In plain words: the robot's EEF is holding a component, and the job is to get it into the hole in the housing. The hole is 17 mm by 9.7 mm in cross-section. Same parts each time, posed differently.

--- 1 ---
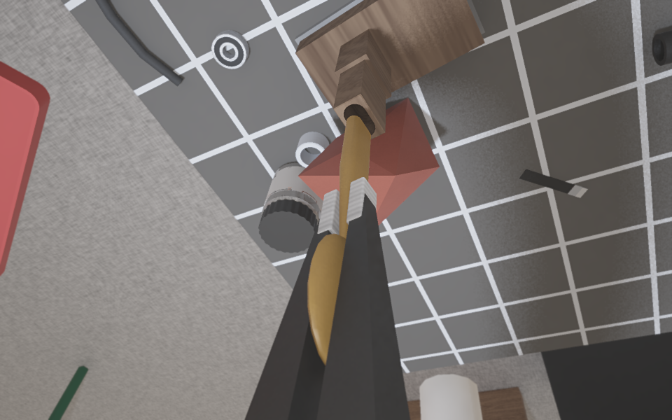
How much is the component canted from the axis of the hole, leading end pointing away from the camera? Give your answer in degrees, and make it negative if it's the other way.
0
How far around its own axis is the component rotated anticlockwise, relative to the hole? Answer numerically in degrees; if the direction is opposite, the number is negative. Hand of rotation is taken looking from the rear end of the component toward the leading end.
0
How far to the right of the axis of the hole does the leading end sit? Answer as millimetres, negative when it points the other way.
0
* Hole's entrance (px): (359, 121)
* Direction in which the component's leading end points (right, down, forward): [0.10, -0.64, 0.76]

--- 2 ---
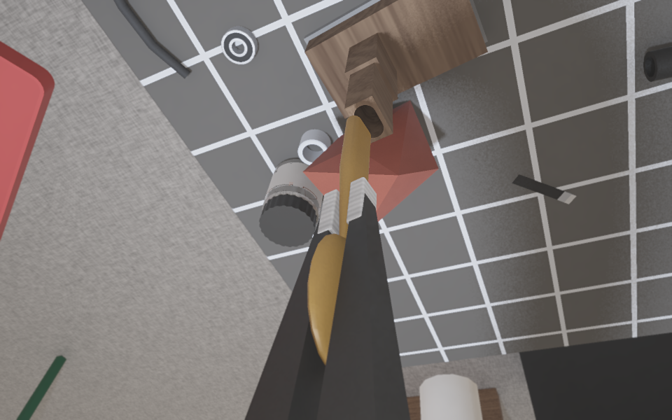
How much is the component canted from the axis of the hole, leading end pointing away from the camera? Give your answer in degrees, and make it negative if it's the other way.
0
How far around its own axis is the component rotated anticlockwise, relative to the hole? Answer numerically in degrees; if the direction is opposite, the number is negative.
3
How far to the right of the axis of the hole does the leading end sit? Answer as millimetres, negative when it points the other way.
-4
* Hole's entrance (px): (369, 121)
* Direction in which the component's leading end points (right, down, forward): [0.10, -0.64, 0.76]

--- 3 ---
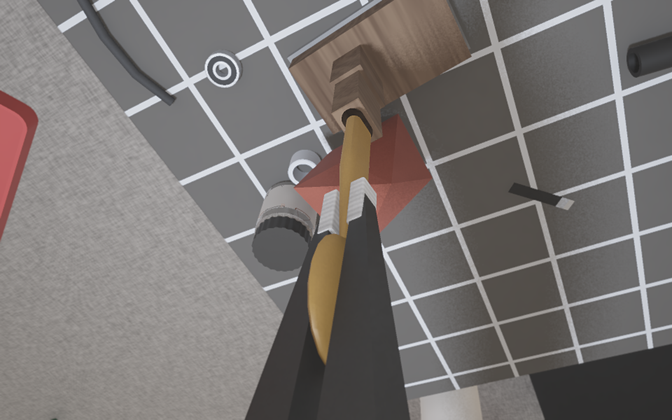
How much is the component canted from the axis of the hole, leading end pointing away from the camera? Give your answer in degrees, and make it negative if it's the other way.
-5
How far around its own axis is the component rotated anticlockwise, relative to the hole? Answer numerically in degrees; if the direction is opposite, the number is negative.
0
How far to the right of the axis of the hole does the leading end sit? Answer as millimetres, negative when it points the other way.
1
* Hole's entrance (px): (357, 125)
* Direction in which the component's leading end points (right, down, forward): [0.10, -0.64, 0.76]

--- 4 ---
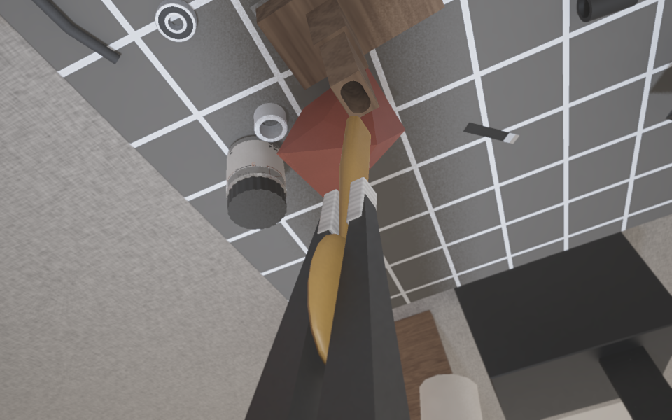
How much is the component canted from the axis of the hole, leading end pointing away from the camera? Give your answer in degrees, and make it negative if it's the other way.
10
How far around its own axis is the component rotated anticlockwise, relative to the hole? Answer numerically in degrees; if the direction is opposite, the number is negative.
4
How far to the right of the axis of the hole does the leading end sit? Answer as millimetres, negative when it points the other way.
-2
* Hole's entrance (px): (355, 97)
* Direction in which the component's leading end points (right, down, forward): [0.10, -0.64, 0.76]

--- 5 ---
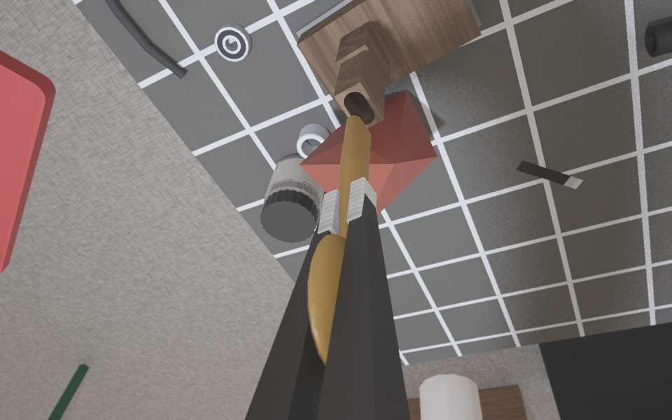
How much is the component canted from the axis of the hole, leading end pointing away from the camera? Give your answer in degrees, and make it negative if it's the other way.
0
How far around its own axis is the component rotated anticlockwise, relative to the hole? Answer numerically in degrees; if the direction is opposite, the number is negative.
0
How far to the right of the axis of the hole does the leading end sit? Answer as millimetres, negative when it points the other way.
1
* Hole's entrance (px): (359, 108)
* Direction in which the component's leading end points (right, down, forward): [0.10, -0.64, 0.76]

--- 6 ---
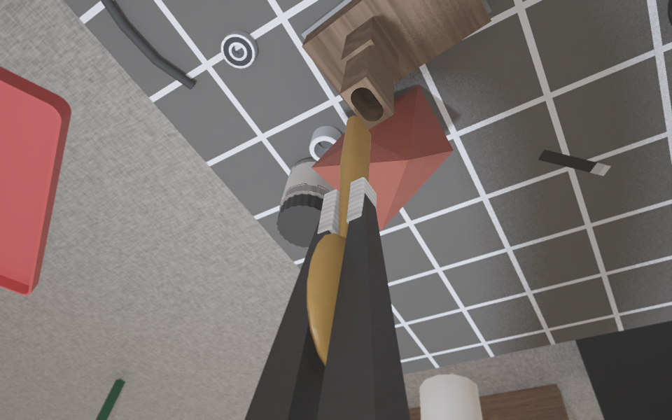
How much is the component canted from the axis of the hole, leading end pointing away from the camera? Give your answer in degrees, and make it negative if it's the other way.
0
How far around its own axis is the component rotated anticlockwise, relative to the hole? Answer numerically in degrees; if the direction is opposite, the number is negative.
-4
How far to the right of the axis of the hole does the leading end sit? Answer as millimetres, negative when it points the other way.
-2
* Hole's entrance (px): (367, 104)
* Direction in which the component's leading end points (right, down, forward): [0.10, -0.64, 0.76]

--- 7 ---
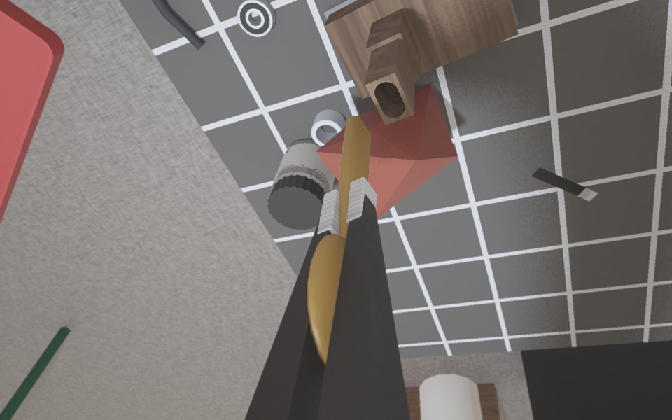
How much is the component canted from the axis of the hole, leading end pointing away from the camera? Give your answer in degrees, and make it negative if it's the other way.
2
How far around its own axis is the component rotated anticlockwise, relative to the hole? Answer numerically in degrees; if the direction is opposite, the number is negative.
5
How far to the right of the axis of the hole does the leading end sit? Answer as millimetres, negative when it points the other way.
-11
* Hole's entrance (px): (389, 100)
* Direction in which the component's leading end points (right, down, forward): [0.10, -0.64, 0.76]

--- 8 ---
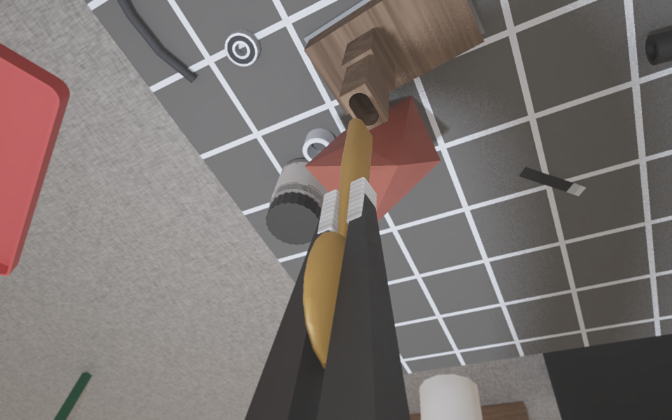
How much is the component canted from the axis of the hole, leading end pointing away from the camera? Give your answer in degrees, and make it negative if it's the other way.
0
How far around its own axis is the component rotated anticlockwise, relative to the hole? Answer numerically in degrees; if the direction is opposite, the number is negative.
0
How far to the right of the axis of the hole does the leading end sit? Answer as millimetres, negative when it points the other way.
0
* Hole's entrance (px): (363, 109)
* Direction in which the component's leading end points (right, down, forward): [0.12, -0.62, 0.78]
